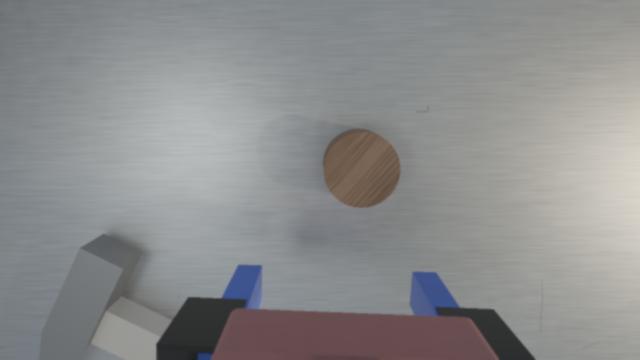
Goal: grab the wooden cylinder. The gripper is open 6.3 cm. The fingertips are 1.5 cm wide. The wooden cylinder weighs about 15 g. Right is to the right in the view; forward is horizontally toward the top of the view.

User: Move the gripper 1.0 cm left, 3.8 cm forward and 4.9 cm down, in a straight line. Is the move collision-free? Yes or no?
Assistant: No
